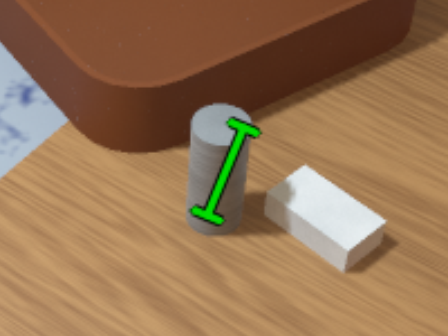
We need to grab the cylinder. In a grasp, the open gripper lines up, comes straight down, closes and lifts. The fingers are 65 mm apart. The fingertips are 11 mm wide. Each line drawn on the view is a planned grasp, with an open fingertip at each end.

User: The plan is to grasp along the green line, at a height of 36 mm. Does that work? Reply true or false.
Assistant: true
